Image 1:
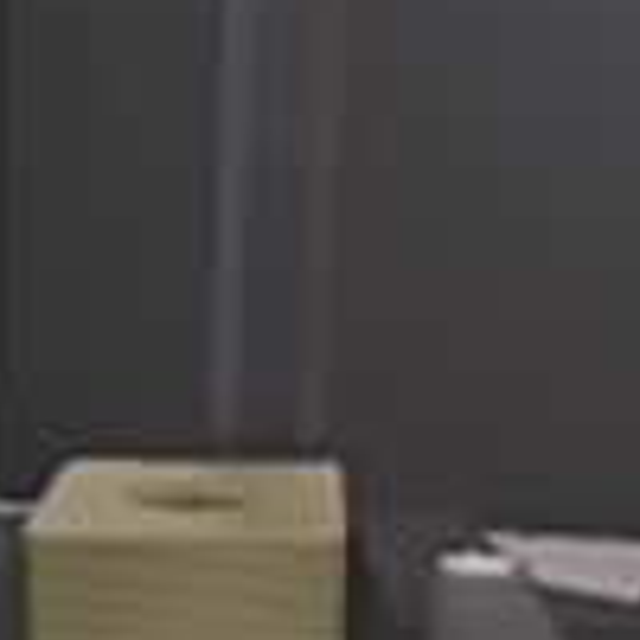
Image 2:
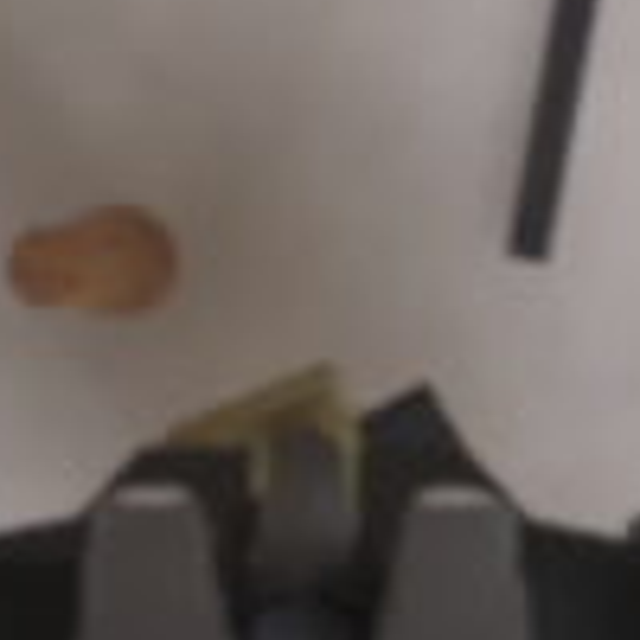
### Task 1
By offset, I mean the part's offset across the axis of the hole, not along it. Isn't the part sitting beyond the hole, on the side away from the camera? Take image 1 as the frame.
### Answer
Yes
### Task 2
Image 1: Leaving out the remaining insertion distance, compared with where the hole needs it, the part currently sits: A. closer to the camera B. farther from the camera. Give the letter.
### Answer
B
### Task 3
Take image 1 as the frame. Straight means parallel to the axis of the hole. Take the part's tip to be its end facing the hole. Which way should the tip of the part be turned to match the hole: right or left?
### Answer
Right
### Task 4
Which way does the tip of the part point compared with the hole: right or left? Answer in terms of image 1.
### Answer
Left
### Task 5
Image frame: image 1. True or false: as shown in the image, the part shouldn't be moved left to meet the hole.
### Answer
False
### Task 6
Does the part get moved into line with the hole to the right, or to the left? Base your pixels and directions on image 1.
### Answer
left
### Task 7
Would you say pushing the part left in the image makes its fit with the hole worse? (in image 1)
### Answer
No
